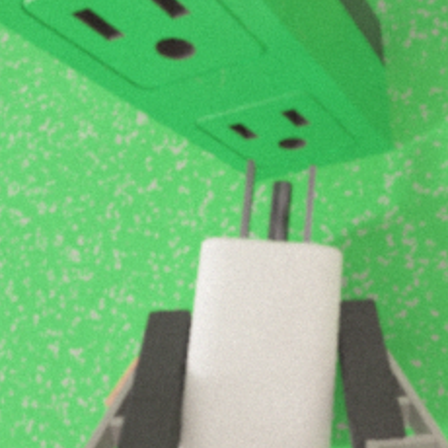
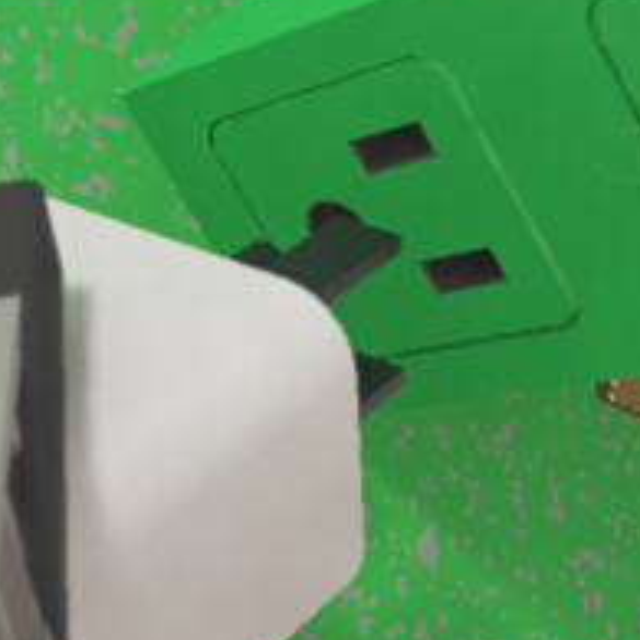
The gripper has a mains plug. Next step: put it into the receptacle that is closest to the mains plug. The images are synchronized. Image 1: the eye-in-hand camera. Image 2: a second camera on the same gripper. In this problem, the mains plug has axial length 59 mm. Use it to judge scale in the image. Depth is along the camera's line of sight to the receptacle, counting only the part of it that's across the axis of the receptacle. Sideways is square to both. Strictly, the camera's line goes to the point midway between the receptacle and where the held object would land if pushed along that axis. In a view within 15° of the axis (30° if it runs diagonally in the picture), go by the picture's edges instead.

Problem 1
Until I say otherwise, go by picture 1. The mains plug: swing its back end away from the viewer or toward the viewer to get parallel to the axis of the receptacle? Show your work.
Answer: If it were straight, the mains plug would be seen about 68° from end-on
It's seen about 72° from end-on
Its back end leans 72 - 68 = 4° away from the viewer, so its leading end points toward the viewer
So: Toward

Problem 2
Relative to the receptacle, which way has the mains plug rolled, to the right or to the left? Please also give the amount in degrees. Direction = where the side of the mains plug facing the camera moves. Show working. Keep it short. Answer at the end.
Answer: Across its leading end, its midline runs from [249, 171] to [315, 176]
Matched to the receptacle, that would run from [254, 176] to [312, 171]
So it's rolled about 27° to the right
So: Right, 27°

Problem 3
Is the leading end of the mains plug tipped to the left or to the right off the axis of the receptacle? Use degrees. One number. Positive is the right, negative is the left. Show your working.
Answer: Leading end at [282, 174]
50 mm back along its center line: [260, 413]
If it were straight, that would be at [293, 413]
The difference has a component of 33.5 px to the left
At about 5.17 px/mm, that's 33.5 / 5.17 = 6.5 mm
Its back end leans asin(6.5 / 50) = 7° that way, so its leading end points to the right
So: +7

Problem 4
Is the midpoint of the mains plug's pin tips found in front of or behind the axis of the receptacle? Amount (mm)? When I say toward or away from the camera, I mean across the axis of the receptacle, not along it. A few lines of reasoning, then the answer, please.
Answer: Picture 1: leading end at [282, 174], receptacle at [280, 134]
Picture 2: leading end at [325, 281], receptacle at [385, 221]
Let g be the gap along the axis, d the offset away from picture 1's camera, and s the offset to the right in picture 1
s ≈ 0.1 mm
In picture 1 it looks 8.6 mm out along the axis: 0.9 g + 0.44 d = 8.6
In picture 2 it looks 0.0 mm across the axis (right is positive): -0.76 d + 0.65 s = 0.0
Solving: g = 9.5 mm, d = 0.1 mm
So: Behind, 0.1 mm
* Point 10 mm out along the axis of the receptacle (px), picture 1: [282, 175]
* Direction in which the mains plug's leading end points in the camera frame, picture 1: [0.06, -0.96, 0.26]
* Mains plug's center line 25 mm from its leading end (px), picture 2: [125, 423]
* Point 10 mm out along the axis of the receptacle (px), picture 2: [324, 283]
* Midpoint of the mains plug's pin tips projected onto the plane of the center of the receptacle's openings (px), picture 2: [384, 221]
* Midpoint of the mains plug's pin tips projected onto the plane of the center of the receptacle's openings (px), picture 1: [280, 134]
